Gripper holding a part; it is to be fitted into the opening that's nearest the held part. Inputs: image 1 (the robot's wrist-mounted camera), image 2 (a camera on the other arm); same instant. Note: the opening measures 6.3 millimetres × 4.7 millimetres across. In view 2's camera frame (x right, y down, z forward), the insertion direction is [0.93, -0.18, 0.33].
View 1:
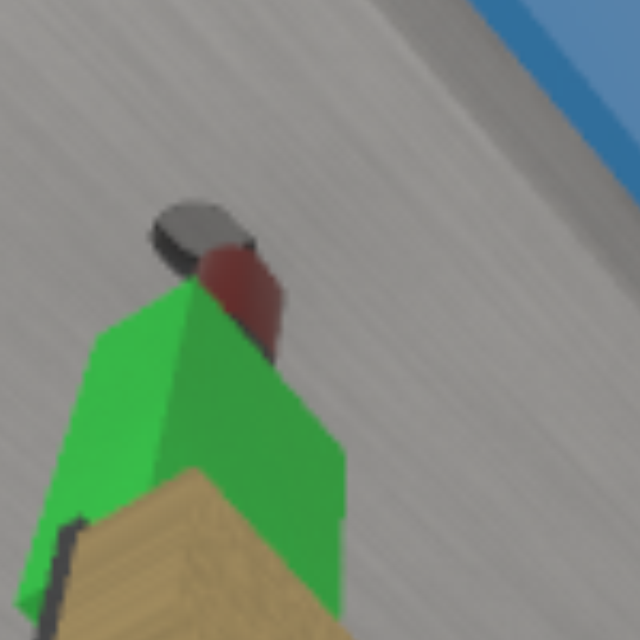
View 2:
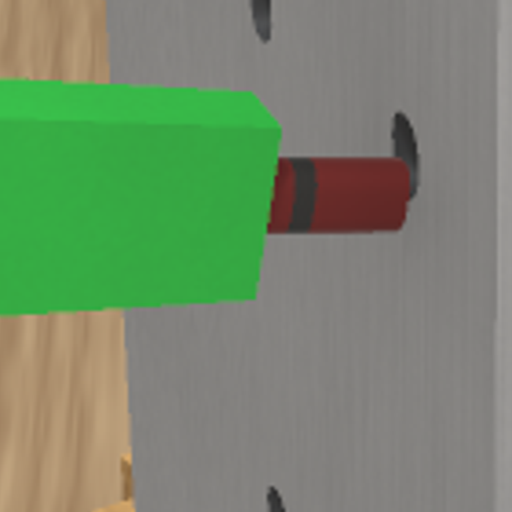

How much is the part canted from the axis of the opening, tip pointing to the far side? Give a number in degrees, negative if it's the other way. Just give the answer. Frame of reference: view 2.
+4
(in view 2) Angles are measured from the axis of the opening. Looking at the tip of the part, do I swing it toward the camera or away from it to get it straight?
Toward
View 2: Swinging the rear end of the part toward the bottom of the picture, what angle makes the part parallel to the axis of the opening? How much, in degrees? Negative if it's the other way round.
+10
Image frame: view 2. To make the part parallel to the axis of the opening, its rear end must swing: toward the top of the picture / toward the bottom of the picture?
down
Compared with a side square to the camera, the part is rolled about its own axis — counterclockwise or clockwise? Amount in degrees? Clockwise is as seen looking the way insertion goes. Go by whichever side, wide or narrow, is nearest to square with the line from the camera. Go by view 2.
clockwise, 24°
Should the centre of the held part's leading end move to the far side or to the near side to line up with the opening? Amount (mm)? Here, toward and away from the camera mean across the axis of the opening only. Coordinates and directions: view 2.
near side, 1.3 mm
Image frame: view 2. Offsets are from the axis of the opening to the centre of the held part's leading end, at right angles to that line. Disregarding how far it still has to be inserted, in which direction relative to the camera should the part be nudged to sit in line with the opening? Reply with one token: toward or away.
toward
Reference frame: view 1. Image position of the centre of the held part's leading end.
[240, 283]
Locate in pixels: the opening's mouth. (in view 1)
[204, 245]
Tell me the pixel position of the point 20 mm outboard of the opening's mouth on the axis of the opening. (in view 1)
[217, 483]
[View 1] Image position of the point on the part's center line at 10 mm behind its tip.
[225, 379]
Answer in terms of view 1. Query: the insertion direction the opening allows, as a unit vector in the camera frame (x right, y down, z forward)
[-0.12, -0.74, 0.67]
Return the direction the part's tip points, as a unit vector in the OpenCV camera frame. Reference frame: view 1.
[0.00, -0.64, 0.77]
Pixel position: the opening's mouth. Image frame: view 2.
[405, 155]
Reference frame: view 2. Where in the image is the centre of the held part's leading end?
[398, 195]
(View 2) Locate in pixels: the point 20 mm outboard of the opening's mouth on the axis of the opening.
[150, 202]
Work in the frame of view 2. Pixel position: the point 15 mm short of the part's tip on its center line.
[209, 195]
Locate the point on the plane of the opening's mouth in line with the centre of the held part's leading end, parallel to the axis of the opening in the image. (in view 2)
[406, 193]
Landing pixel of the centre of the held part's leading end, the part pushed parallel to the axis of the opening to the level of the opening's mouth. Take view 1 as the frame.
[240, 276]
